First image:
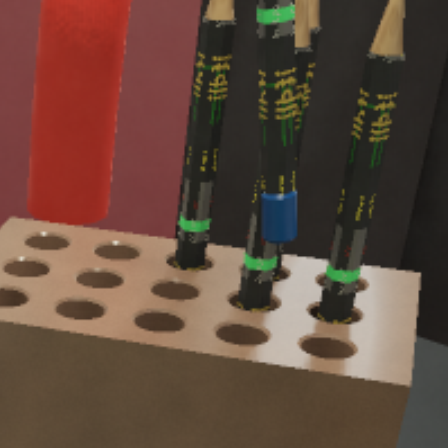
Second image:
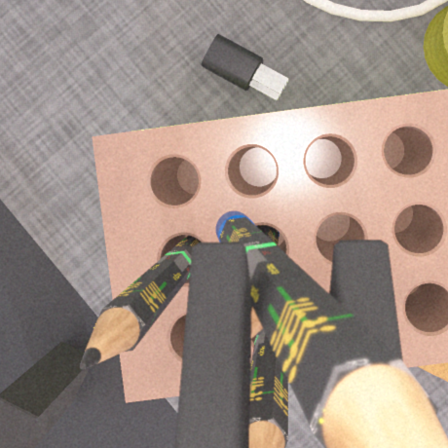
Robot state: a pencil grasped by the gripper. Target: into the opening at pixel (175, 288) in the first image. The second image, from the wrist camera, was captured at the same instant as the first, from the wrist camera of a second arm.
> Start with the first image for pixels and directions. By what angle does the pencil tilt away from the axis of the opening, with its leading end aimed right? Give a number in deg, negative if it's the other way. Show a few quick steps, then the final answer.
Leading end at (280, 239)
50 mm back along its center line: (276, 33)
If it were straight, that would be at (313, 33)
The difference has a component of 37.2 px left
At about 4.4 px/mm, that's 37.2 / 4.4 = 8.5 mm
Its tail end leans asin(8.5 / 50) = 10° that way, so its leading end points right
Final answer: 10
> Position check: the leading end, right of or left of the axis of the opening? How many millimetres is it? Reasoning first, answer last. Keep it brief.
Leading end at (280, 239), opening at (175, 288)
Gap along the axis ≈ 21.3 mm
Pushed straight in, it lands at (267, 316)
Its miss has a component of 94.8 px right
Scale that way ≈ 3.76 px/mm
Offset = 94.8 / 3.76 = 25.2 mm
Final answer: right, 25.2 mm
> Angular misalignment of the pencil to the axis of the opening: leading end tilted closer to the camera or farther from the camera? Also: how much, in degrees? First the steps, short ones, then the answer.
If it were straight, the pencil would be seen about 70° from end-on
It's seen about 71° from end-on
Its tail end leans 71 - 70 = 1° farther from the camera, so its leading end points closer to the camera
Final answer: closer, 1°
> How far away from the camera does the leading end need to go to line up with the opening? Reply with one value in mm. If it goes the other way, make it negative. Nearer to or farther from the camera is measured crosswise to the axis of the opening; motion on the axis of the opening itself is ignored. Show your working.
Leading end at (280, 239), opening at (175, 288)
Gap along the axis ≈ 21.3 mm
Pushed straight in, it lands at (267, 316)
Its miss has a component of 17.7 px closer to the camera
Scale that way ≈ 1.51 px/mm
Offset = 17.7 / 1.51 = 11.7 mm
Final answer: 11.7
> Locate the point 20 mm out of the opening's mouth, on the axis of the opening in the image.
(183, 219)
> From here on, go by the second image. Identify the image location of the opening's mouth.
(340, 239)
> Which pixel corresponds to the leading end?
(233, 228)
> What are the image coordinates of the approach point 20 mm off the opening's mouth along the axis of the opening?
(347, 251)
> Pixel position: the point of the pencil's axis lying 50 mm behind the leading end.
(260, 265)
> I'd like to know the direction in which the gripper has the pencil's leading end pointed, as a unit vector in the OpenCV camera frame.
[-0.15, 0.02, 0.99]
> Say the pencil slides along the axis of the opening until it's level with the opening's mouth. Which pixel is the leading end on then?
(240, 218)
